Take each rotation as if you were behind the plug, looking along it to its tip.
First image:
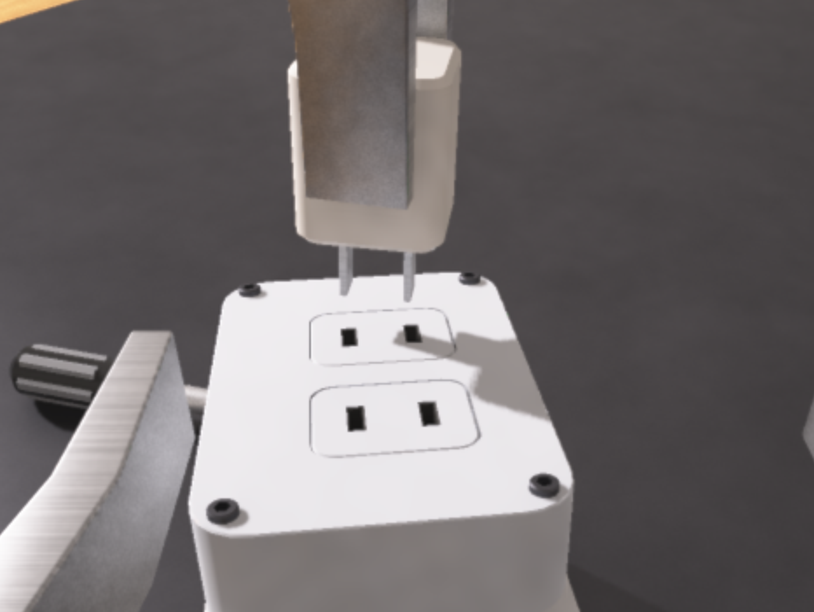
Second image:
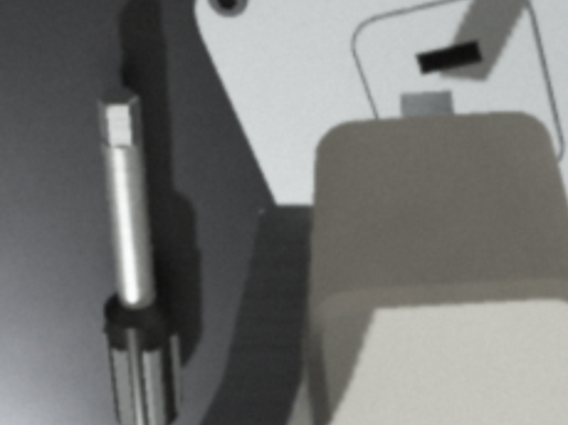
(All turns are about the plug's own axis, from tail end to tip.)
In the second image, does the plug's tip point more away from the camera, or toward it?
Away
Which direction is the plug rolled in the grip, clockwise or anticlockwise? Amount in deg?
4.0 deg anticlockwise
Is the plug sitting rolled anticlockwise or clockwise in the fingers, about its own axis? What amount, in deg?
4.0 deg anticlockwise
